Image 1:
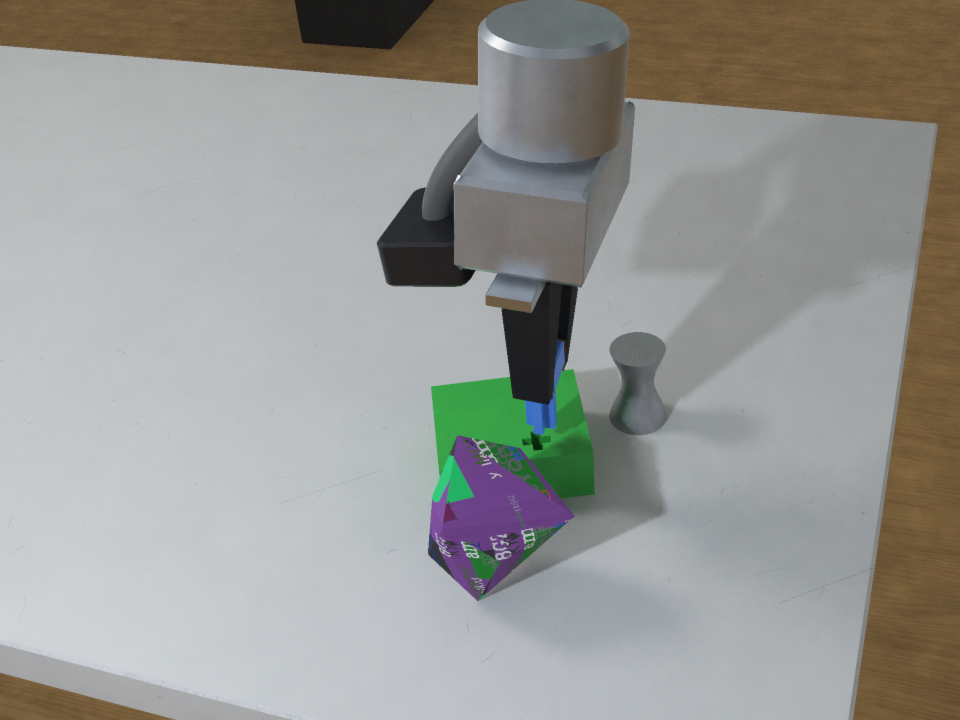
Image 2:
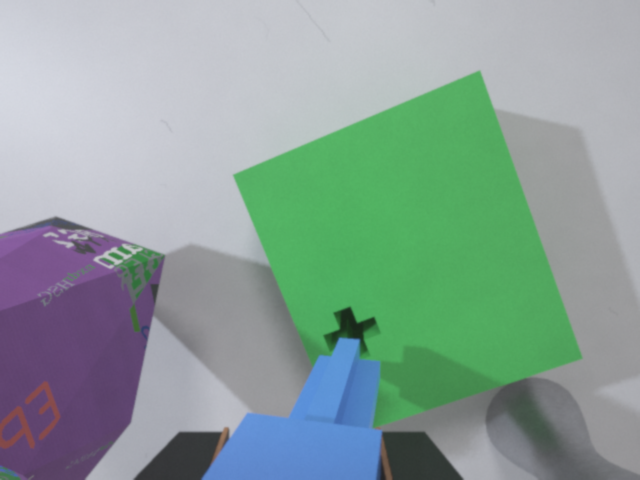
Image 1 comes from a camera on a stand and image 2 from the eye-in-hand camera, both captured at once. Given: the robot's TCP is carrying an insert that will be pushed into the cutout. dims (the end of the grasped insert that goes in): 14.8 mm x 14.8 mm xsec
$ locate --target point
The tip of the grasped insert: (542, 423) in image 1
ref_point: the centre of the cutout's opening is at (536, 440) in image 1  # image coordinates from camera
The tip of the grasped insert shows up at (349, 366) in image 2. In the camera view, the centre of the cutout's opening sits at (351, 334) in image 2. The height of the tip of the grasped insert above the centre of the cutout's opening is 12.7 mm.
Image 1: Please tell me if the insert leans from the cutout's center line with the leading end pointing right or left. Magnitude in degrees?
0 deg
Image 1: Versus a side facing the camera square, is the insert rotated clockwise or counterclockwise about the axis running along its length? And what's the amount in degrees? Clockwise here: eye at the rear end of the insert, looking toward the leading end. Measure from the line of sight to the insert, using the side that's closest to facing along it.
clockwise, 17 deg
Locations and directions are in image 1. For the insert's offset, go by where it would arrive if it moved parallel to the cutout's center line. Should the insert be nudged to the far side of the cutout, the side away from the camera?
Yes
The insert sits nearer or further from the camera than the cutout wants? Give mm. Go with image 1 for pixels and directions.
Nearer, 1.6 mm.
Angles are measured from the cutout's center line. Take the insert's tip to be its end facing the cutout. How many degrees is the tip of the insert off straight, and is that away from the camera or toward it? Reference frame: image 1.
9°, away from the camera
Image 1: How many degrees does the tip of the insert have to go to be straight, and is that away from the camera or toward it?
9°, toward the camera
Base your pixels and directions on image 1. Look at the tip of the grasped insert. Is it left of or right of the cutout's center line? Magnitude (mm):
right, 3.3 mm
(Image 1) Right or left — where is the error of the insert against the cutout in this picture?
Right
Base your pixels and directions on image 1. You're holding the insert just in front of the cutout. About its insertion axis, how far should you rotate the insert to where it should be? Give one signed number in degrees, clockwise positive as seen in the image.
-22°
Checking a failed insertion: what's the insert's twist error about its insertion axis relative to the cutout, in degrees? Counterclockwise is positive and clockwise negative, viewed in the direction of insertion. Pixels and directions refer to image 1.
-22°
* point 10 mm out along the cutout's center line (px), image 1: (535, 426)
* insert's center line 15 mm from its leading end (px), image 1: (540, 405)
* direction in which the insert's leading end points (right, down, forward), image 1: [0.07, 0.67, 0.73]
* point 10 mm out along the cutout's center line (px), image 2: (352, 348)
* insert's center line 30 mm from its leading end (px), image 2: (323, 446)
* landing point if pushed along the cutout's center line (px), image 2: (349, 347)
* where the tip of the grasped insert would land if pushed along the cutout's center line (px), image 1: (543, 442)
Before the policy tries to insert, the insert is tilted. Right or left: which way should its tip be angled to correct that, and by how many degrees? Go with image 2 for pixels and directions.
Left, 8 degrees
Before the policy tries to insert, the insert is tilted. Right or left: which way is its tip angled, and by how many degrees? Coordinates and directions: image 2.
Right, 8 degrees
